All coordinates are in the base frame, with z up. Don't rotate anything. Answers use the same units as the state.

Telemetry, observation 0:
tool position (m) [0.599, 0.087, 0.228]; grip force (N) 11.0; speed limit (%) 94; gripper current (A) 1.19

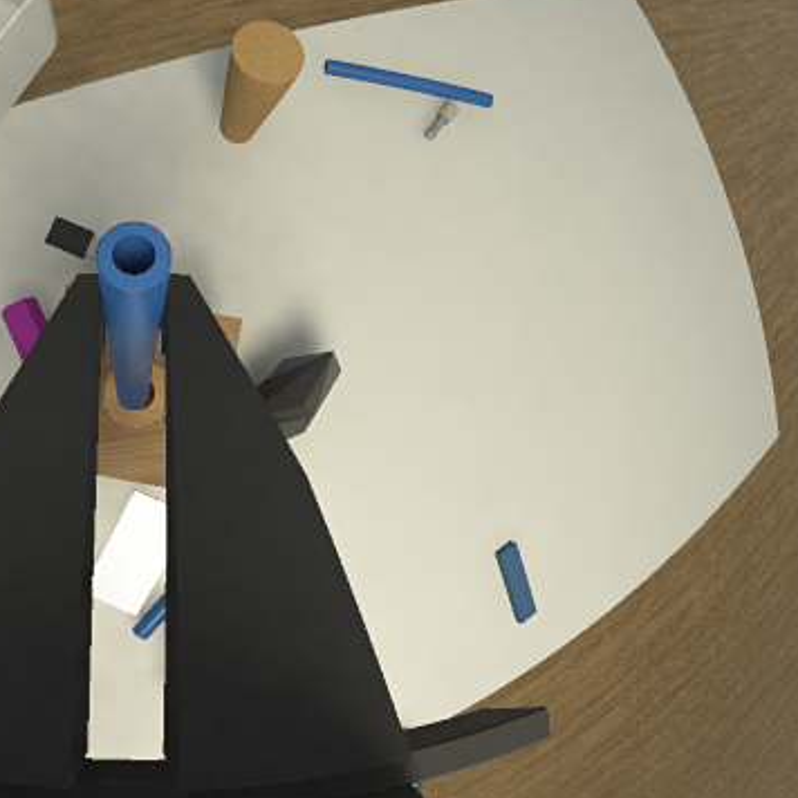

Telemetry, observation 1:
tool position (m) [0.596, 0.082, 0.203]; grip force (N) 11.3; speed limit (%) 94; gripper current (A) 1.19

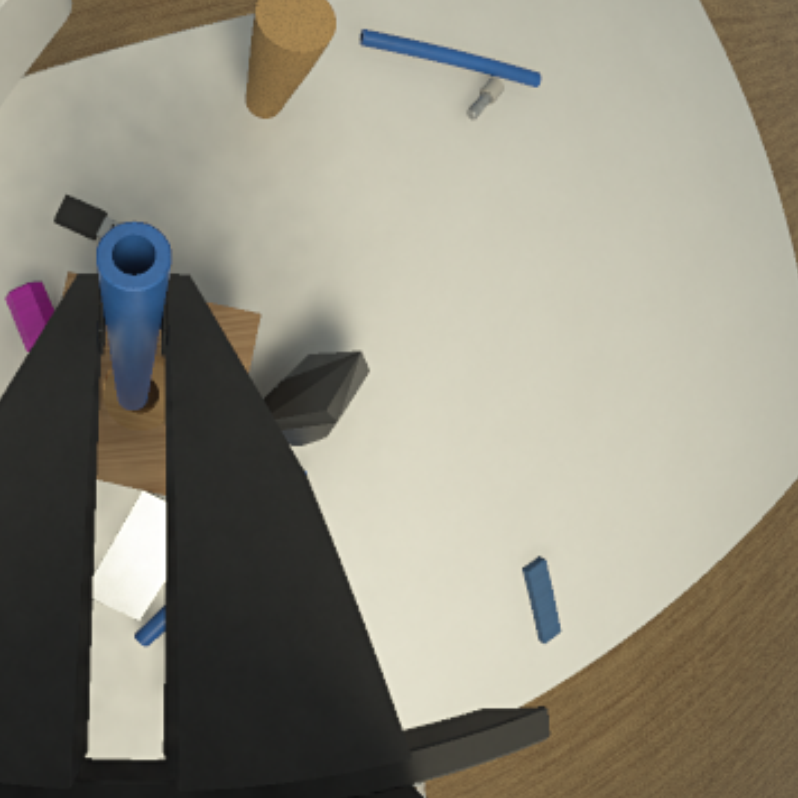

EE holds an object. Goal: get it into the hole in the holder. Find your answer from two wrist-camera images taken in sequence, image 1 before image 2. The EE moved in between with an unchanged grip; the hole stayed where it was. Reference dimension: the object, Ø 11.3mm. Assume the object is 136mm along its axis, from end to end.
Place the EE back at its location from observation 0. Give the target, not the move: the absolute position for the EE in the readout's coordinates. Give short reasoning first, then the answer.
Now at [0.596, 0.082, 0.203]
Move by [0.003, 0.005, 0.025]
x: 0.596 + 0.003 = 0.599
y: 0.082 + 0.005 = 0.087
z: 0.203 + 0.025 = 0.228
Answer: [0.599, 0.087, 0.228]

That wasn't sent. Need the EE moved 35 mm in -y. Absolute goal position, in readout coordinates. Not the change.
[0.596, 0.047, 0.203]

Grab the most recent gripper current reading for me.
1.19 A
